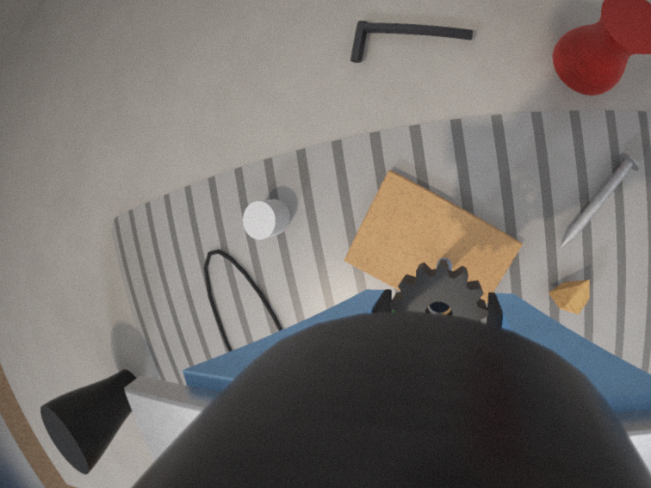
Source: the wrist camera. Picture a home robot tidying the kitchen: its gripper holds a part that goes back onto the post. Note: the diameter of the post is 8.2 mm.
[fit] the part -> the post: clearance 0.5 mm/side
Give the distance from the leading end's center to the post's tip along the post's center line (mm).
1

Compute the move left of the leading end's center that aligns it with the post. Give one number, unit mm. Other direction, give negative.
0

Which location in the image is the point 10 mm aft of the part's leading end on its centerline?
(438, 312)

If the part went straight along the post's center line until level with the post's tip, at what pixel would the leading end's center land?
(439, 303)

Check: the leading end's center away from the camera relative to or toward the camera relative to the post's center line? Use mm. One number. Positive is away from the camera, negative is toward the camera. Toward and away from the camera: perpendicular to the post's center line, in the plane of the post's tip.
0

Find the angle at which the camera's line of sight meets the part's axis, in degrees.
16

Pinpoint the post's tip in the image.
(439, 302)

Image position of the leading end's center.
(439, 304)
